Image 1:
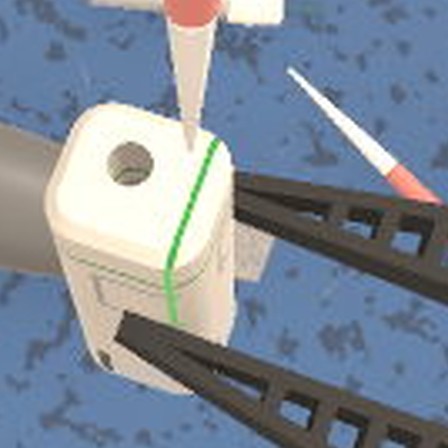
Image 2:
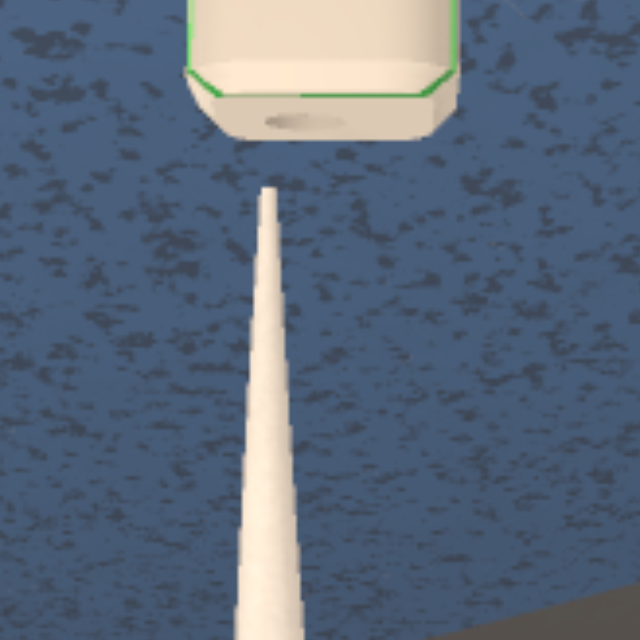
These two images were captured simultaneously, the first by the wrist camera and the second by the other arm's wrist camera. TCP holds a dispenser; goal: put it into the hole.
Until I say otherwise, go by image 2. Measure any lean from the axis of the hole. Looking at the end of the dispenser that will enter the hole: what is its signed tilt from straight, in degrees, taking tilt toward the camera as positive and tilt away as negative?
-2°
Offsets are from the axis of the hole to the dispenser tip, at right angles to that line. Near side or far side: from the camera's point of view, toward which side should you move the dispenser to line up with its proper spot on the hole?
Far side
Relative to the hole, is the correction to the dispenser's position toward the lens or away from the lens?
Away from the lens
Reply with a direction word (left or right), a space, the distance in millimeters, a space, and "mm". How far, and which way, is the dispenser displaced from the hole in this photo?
left 2.9 mm
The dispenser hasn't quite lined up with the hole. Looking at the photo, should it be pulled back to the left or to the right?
It should be pulled back to the right.
